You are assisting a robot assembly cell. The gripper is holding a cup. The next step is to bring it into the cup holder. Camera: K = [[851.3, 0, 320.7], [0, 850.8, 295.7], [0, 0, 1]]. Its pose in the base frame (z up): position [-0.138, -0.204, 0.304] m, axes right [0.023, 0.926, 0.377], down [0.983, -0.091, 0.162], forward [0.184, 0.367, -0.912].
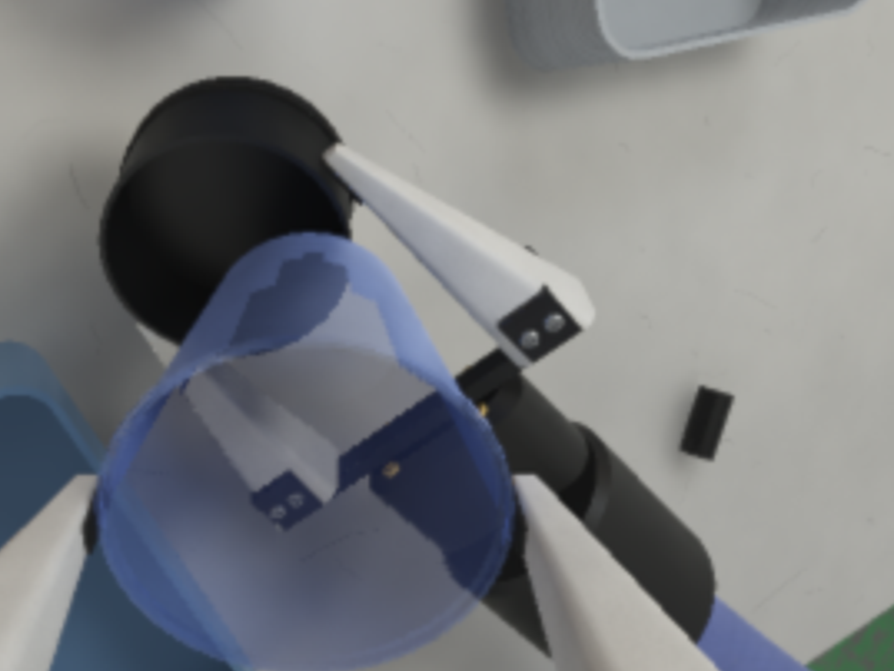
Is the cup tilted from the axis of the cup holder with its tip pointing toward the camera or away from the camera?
away
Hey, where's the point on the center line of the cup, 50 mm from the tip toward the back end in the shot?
[307, 429]
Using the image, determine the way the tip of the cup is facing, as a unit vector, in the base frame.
[-0.25, 0.37, -0.89]
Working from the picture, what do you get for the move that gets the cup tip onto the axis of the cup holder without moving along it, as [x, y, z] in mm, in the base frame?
[-17.0, -22.7, -2.4]
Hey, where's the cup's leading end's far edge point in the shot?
[299, 407]
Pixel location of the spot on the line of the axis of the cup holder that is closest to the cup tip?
[223, 267]
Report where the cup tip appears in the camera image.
[310, 324]
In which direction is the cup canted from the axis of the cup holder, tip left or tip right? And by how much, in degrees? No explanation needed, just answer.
right, 1 degree
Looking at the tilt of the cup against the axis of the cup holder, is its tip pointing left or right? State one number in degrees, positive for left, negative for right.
-1
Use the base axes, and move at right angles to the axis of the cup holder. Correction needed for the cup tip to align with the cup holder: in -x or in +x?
-x
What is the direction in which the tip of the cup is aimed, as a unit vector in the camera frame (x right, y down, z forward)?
[0.00, -0.42, 0.91]
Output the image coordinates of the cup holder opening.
[226, 254]
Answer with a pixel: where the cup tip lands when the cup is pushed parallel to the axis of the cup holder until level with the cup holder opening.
[310, 310]
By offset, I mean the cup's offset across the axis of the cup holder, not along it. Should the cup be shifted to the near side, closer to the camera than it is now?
Yes
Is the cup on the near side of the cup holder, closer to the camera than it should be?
No
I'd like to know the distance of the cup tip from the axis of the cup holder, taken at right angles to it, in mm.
28.5 mm
